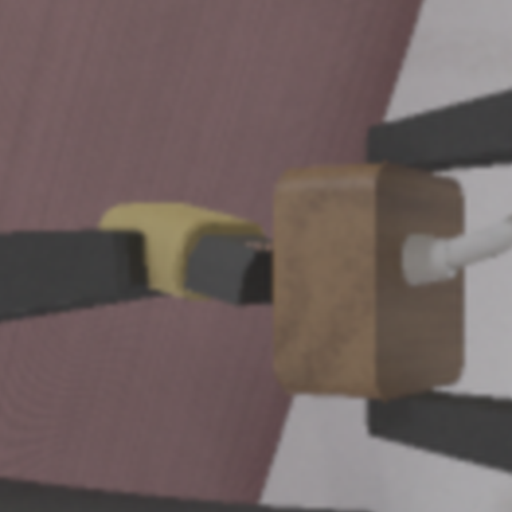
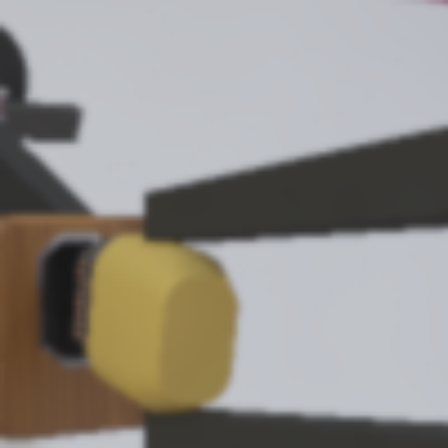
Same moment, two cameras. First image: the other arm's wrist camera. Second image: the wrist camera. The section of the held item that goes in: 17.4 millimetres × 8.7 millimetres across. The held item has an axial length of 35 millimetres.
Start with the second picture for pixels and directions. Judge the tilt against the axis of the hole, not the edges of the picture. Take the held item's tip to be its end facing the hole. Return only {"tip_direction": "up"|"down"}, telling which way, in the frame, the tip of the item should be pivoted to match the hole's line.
{"tip_direction": "down"}

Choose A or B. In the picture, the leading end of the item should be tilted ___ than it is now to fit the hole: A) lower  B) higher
A

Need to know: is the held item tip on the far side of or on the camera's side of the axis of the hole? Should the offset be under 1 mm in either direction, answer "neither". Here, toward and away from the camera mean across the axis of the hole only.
Far side

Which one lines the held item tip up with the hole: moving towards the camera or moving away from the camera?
Towards

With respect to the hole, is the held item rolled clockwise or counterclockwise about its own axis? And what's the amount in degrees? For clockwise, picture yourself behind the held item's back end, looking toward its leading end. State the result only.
Clockwise, 3°

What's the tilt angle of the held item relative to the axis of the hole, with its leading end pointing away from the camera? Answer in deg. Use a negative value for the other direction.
13

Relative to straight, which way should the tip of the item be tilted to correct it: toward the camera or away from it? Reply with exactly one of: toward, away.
toward
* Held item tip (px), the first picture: (280, 277)
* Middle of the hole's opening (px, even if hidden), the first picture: (313, 260)
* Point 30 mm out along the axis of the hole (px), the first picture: (155, 262)
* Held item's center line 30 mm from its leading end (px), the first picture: (151, 239)
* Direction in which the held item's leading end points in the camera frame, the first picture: [0.77, 0.22, -0.60]
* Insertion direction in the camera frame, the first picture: [0.88, 0.00, -0.47]
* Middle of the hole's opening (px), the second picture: (70, 300)
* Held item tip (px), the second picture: (104, 296)
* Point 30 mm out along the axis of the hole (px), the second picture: (188, 296)
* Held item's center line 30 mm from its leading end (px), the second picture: (184, 334)
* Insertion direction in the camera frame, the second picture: [-0.52, -0.02, 0.85]
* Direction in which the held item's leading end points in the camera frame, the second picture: [-0.33, -0.20, 0.92]
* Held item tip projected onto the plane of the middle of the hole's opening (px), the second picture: (84, 297)
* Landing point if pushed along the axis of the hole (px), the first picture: (311, 277)

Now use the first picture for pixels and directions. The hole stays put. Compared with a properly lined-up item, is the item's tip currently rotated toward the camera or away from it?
The tip is rotated 10° toward the camera.
